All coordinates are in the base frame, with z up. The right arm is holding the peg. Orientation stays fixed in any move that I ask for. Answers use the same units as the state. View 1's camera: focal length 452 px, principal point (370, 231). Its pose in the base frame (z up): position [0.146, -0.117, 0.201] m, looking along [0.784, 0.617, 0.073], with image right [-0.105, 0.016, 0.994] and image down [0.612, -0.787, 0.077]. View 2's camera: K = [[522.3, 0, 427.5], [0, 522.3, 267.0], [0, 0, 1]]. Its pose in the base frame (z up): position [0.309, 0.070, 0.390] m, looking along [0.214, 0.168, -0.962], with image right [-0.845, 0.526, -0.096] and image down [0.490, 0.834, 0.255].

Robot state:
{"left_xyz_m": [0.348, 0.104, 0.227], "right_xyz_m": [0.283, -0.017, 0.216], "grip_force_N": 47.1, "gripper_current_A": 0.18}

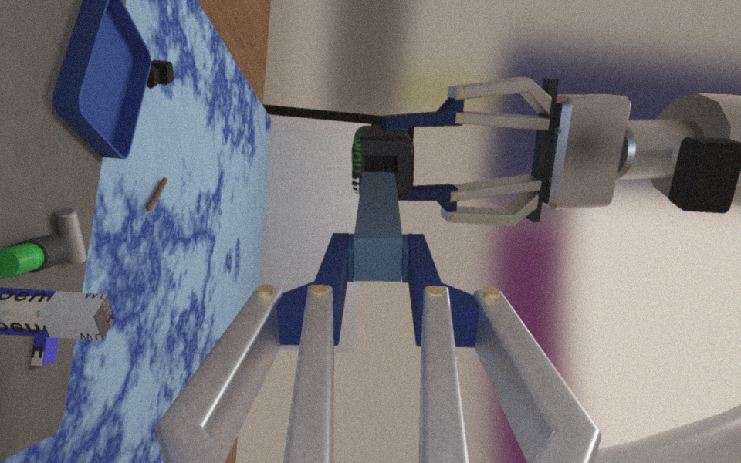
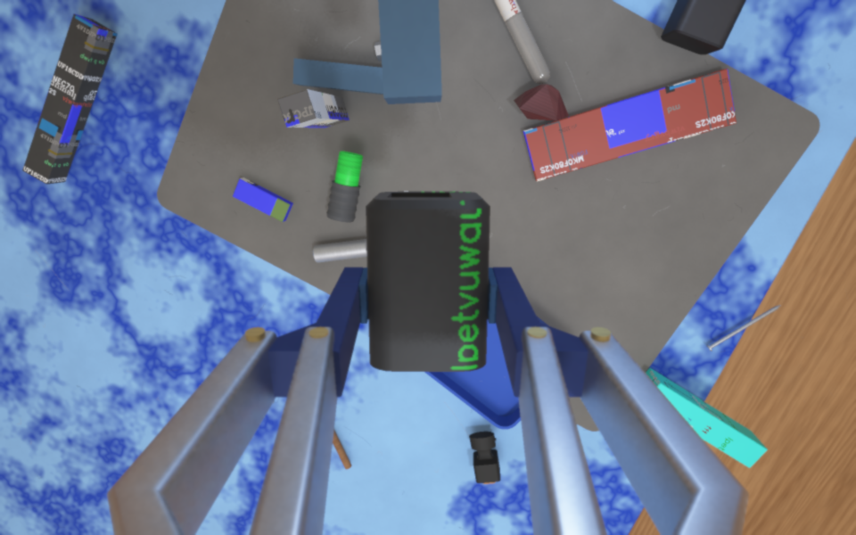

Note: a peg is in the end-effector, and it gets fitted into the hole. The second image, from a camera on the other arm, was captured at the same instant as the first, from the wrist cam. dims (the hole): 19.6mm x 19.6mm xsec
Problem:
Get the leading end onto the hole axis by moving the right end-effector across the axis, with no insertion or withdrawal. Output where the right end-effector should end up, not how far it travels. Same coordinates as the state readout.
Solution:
[0.281, -0.016, 0.218]

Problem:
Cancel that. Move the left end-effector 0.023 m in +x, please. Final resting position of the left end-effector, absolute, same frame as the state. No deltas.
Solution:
[0.371, 0.104, 0.227]
